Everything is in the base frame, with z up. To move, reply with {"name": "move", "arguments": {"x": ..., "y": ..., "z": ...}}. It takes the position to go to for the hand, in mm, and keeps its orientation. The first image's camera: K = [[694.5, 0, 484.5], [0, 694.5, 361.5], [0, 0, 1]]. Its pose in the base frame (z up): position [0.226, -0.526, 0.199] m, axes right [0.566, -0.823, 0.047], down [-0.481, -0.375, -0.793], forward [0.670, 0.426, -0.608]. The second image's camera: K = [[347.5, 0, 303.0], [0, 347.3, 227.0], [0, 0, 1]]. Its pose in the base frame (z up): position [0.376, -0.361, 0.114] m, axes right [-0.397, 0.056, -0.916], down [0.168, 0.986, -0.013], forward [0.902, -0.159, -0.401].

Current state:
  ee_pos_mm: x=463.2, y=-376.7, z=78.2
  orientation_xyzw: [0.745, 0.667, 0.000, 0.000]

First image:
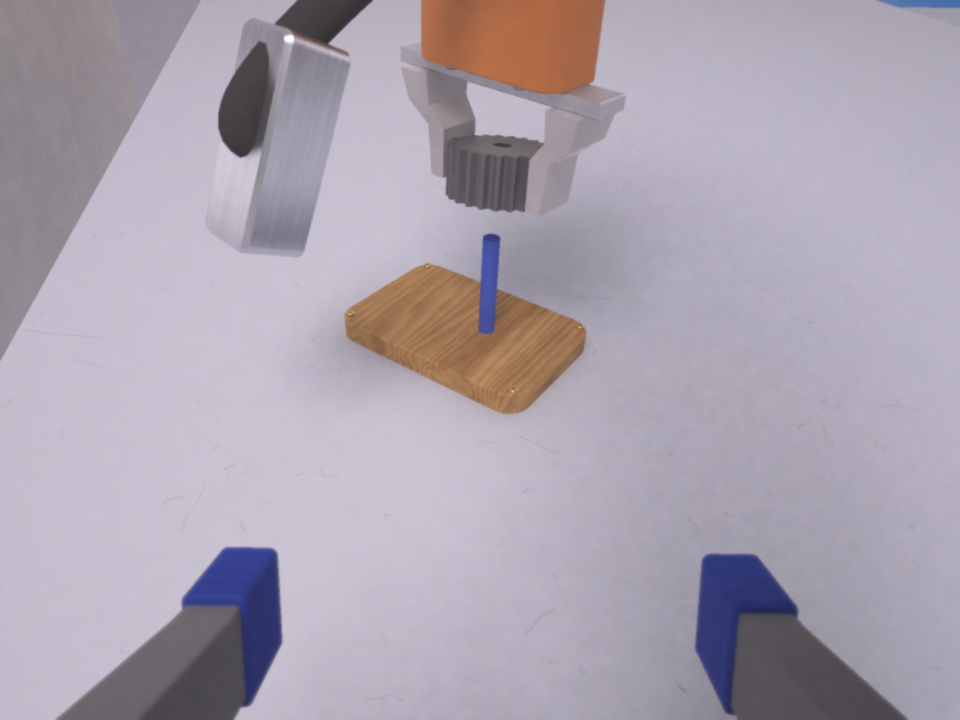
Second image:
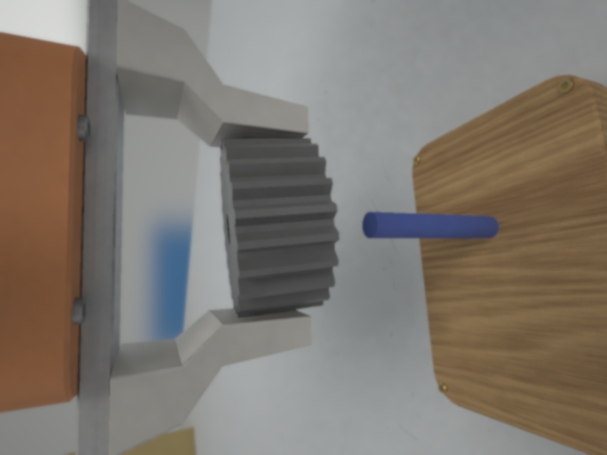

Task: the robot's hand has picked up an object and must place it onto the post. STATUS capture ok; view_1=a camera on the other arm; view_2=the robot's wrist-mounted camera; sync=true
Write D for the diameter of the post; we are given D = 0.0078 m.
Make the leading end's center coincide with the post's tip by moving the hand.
{"name": "move", "arguments": {"x": 460.9, "y": -375.9, "z": 59.5}}
